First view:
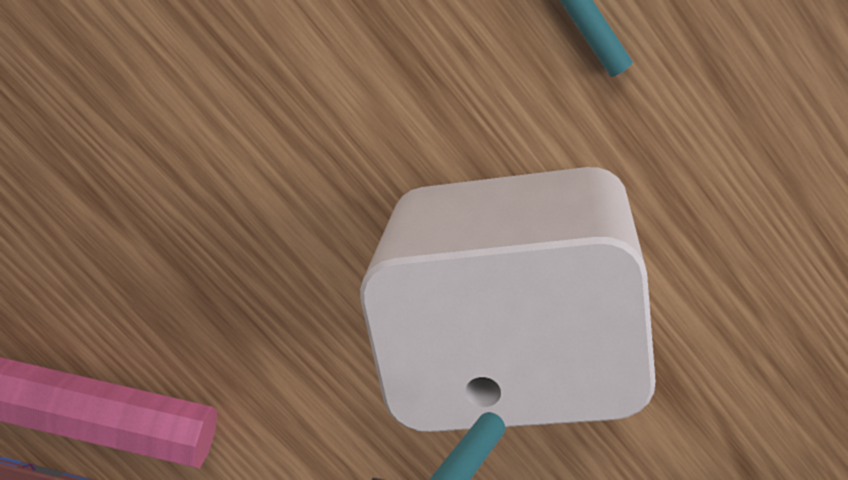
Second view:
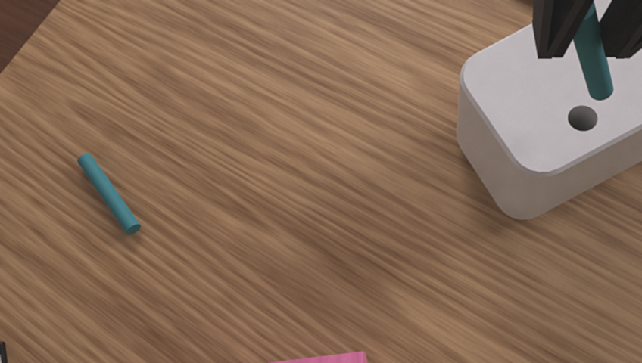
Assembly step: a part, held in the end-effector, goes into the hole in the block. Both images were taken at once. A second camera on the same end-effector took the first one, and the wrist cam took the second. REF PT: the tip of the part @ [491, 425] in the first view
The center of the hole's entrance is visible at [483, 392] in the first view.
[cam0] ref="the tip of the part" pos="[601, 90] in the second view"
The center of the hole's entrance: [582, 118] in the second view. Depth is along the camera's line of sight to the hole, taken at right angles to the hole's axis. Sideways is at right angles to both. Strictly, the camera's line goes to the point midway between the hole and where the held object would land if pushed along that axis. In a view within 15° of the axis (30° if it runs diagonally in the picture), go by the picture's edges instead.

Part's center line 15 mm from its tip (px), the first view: [461, 464]
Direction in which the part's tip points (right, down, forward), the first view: [0.42, -0.26, 0.87]
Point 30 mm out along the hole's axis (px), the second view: [612, 58]
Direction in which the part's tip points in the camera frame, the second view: [0.48, 0.32, 0.82]
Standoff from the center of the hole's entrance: 12 mm
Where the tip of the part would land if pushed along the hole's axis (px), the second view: [589, 112]
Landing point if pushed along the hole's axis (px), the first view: [495, 389]
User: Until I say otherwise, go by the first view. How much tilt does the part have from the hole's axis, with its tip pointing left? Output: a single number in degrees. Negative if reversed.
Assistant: -18
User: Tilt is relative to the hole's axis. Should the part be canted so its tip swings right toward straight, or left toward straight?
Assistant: Left
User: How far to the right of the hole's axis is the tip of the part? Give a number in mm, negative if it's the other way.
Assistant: 2
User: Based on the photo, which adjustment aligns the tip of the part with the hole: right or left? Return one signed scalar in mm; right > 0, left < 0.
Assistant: -2
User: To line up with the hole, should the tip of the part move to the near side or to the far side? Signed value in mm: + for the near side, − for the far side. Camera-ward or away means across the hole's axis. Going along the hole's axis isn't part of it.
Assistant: -1
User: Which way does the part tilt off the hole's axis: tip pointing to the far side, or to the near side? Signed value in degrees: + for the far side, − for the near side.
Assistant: 6
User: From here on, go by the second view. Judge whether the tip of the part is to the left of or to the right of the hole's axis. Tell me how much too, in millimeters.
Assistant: Right, 1 mm
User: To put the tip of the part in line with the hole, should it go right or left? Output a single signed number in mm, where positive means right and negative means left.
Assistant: -1
